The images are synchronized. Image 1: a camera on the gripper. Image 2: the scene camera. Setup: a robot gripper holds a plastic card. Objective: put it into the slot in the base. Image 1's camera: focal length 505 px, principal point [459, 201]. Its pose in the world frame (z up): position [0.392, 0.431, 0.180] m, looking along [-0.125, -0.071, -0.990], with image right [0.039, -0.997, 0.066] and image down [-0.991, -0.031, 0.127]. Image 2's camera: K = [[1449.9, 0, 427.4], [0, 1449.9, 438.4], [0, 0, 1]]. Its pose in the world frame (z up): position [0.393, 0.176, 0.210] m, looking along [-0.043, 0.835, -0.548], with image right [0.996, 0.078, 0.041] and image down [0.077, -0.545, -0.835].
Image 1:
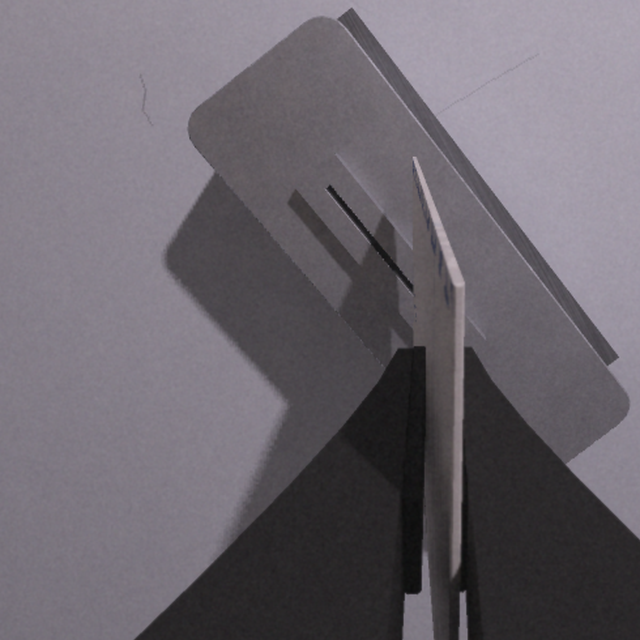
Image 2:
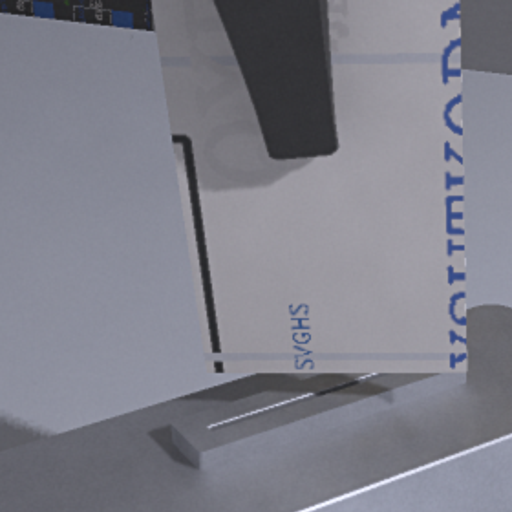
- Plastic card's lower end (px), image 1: [414, 264]
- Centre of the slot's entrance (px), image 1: [393, 267]
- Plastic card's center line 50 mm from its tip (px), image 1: [427, 366]
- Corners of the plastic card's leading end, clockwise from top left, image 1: [412, 162], [416, 162], [416, 358], [413, 358]
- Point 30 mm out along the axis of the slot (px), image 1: [384, 304]
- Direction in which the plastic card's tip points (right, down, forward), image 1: [-0.13, -0.20, 0.97]
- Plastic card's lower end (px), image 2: [336, 372]
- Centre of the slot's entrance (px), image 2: [325, 391]
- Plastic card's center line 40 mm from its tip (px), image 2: [321, 197]
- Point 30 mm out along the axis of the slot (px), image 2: [325, 265]
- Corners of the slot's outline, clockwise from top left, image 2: [212, 425], [424, 357], [429, 360], [215, 429]
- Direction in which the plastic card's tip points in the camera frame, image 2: [0.03, 0.80, 0.60]
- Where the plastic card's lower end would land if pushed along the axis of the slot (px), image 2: [336, 406]
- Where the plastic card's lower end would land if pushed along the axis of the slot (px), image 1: [415, 256]

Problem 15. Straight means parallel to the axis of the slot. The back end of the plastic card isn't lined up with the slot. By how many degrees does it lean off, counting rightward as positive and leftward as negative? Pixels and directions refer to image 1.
+3°

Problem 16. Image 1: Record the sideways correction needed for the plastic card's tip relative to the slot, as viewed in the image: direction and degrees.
Right, 3°

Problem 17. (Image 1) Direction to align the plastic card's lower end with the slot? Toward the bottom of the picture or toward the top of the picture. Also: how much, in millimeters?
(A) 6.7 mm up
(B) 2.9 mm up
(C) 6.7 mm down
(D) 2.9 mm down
D

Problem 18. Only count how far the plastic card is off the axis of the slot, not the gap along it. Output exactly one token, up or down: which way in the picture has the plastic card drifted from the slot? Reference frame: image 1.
up

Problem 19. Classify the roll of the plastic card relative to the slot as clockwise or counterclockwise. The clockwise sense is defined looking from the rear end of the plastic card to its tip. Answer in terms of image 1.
Clockwise

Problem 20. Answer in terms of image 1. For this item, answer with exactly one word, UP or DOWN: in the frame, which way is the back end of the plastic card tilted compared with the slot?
DOWN

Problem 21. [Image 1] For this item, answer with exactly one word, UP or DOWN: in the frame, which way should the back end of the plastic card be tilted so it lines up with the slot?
UP

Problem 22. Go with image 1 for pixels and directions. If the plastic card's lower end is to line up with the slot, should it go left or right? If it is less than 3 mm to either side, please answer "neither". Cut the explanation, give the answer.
Left

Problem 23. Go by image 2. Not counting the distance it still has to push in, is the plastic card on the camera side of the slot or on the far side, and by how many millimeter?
On the camera side, 6.0 mm.

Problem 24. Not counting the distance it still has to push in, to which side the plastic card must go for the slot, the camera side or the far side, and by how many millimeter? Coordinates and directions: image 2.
To the far side, 6.0 mm.
